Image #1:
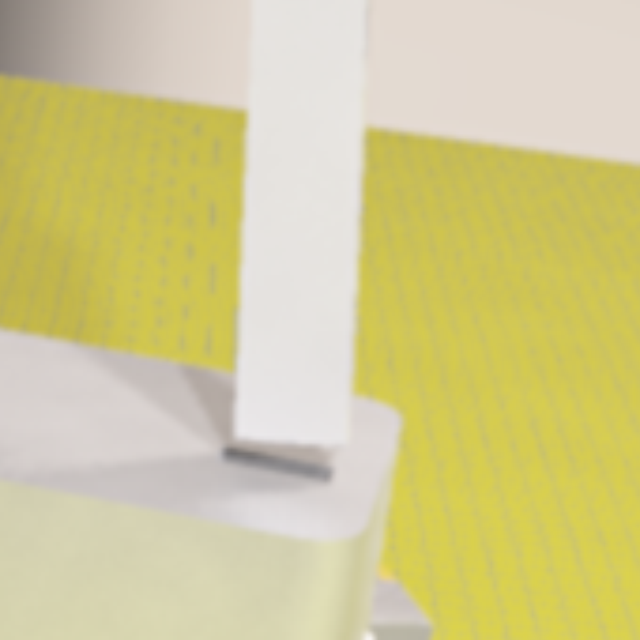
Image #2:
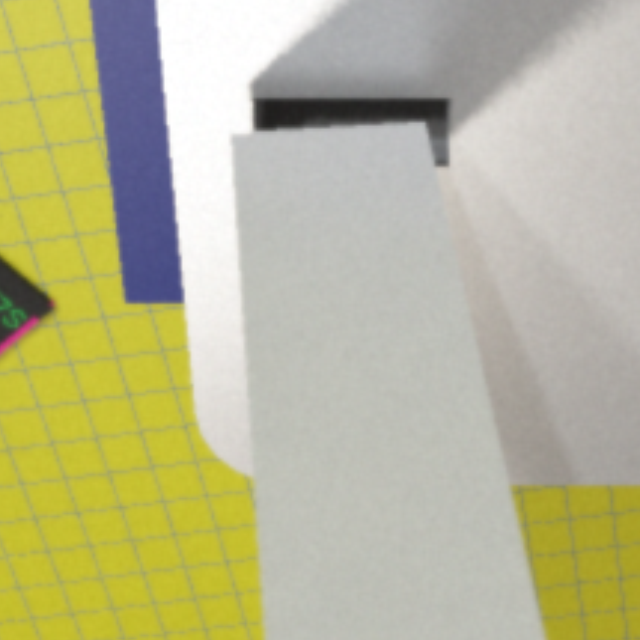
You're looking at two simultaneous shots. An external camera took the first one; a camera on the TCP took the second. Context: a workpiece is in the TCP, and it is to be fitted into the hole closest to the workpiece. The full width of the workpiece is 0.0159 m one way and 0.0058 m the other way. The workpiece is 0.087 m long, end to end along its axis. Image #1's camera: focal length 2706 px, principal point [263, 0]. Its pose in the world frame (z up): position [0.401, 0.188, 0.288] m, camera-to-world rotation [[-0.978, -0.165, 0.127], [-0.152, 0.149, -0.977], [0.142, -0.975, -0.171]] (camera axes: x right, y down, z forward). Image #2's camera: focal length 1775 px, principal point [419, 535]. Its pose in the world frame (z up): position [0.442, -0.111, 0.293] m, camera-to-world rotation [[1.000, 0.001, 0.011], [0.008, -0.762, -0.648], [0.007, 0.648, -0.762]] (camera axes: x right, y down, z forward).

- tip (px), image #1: [292, 438]
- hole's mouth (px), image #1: [275, 463]
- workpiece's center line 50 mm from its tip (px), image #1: [307, 93]
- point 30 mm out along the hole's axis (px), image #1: [305, 263]
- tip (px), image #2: [328, 157]
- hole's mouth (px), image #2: [352, 132]
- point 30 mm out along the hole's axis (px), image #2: [343, 333]
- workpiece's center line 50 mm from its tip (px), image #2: [391, 577]
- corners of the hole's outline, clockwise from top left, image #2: [252, 97], [450, 98], [449, 167], [256, 166]
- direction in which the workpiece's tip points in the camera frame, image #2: [-0.11, -0.67, 0.73]
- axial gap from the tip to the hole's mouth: 4.2 mm
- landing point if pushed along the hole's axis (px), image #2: [330, 133]
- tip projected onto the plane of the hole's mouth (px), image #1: [288, 466]

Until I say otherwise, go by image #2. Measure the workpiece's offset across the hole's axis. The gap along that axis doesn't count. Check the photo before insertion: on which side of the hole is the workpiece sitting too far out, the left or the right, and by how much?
The left, 1.9 mm

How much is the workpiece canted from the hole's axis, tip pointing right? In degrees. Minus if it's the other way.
-6.3

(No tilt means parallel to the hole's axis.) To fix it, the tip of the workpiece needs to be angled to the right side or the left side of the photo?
It needs to be angled to the right side.

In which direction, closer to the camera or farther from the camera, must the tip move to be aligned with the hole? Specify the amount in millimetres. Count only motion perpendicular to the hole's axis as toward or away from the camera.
closer, 0.2 mm

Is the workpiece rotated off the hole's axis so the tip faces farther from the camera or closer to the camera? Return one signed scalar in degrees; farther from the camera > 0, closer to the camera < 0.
-1.8

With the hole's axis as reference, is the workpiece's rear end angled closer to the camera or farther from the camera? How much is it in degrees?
farther, 1.8°

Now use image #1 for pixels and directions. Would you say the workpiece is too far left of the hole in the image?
No

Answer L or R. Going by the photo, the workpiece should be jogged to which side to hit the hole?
L
